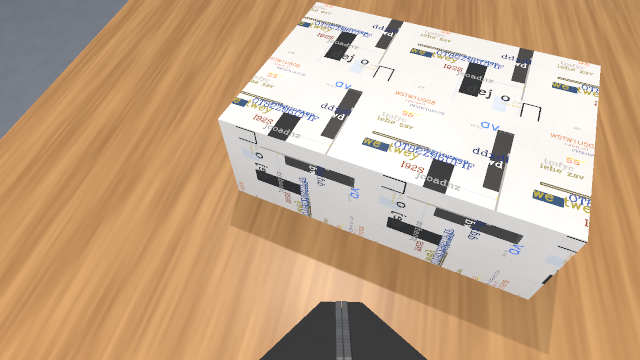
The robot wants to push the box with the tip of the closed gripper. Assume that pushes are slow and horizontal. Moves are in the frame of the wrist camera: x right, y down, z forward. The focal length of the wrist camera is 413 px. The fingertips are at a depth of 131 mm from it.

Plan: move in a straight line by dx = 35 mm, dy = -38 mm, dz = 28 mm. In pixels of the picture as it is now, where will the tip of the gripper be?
(428, 195)

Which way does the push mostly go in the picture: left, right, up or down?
up

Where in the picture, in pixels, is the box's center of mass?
(409, 131)

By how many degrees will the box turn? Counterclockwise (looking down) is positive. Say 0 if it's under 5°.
15
